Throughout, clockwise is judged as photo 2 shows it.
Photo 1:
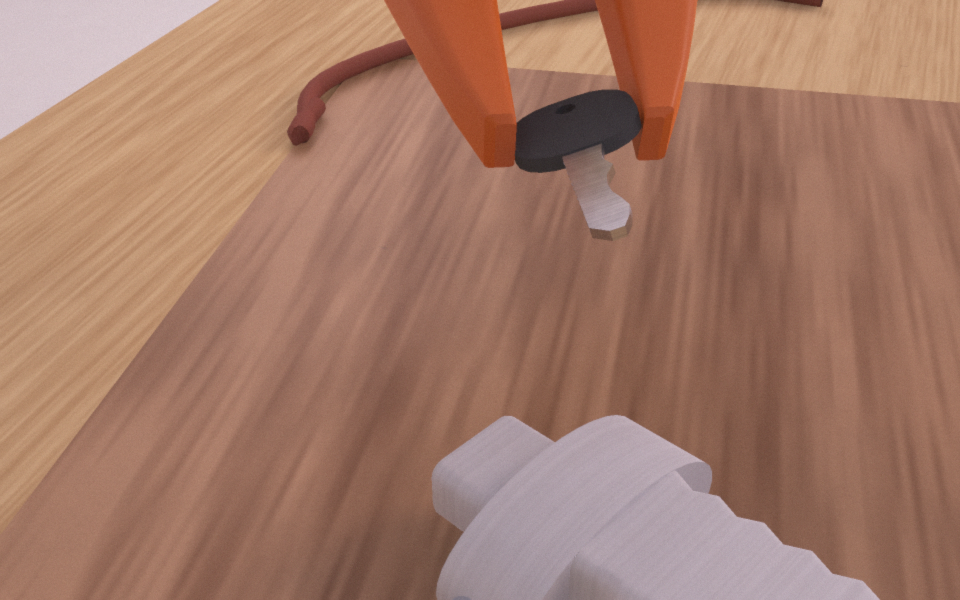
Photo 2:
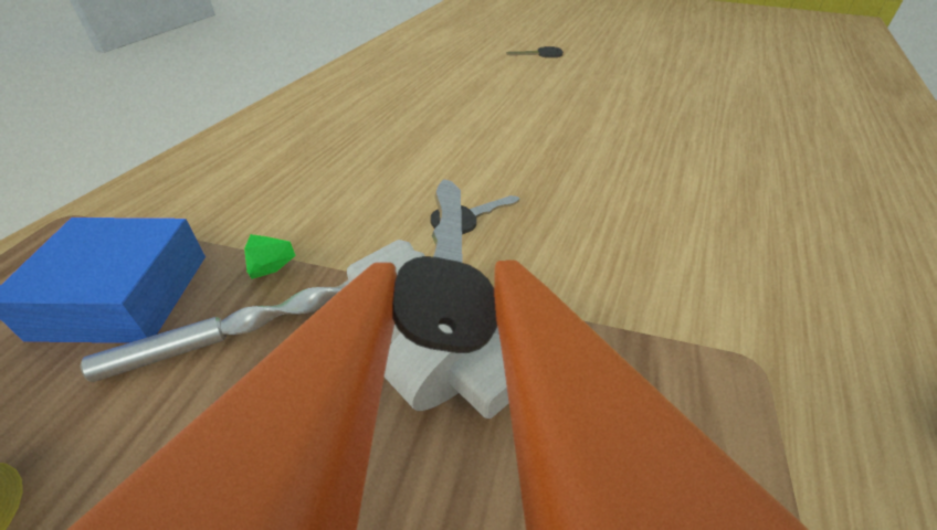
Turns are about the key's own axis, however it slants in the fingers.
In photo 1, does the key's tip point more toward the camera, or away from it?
Toward

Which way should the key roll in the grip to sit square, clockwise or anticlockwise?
Anticlockwise

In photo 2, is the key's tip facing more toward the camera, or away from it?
Away
